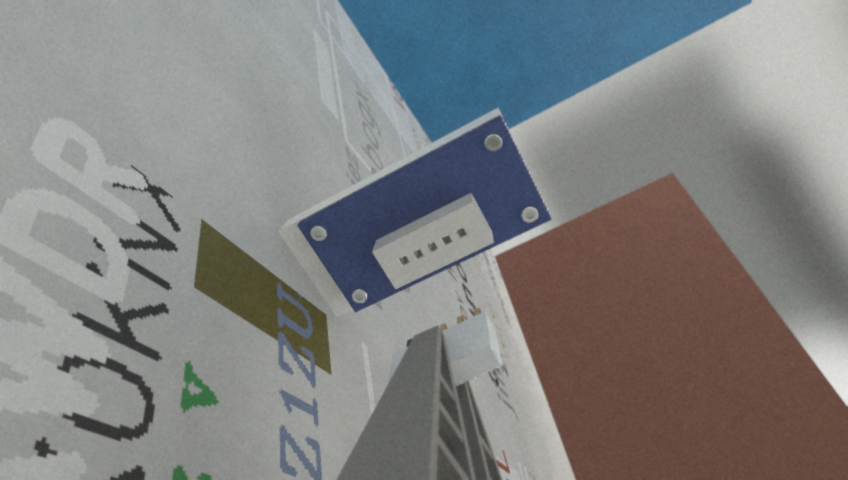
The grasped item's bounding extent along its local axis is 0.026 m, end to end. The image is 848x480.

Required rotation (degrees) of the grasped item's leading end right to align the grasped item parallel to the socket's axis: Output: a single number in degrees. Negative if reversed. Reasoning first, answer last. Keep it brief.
Leading end at (443, 326)
10 mm back along its center line: (443, 344)
If it were straight, that would be at (443, 346)
The difference has a component of 0.6 px right
At about 3.94 px/mm, that's 0.6 / 3.94 = 0.2 mm
Its tail end leans asin(0.2 / 10) = 1° that way, so its leading end points left
Answer: 1
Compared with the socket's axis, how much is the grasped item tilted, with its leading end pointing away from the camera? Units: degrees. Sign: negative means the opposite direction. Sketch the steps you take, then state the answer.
If it were straight, the grasped item would be seen about 31° from end-on
It's seen about 27° from end-on
Its tail end leans 31 - 27 = 4° toward the camera, so its leading end points away from the camera
Answer: 4
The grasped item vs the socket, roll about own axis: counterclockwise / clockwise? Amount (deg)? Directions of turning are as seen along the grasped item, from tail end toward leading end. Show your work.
Across its leading end, its midline runs from (408, 342) to (480, 309)
Matched to the socket, that would run from (408, 342) to (479, 309)
So it's rolled about 1° clockwise
Answer: Clockwise, 1 deg
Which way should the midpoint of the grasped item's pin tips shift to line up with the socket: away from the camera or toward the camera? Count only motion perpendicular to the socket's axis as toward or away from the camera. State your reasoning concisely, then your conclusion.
Leading end at (443, 326), socket at (432, 247)
Gap along the axis ≈ 28.3 mm
Pushed straight in, it lands at (445, 279)
Its miss has a component of 31.6 px away from the camera
Scale that way ≈ 2.89 px/mm
Offset = 31.6 / 2.89 = 10.9 mm
Answer: Toward
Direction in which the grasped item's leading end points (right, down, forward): [0.03, -0.31, 0.95]
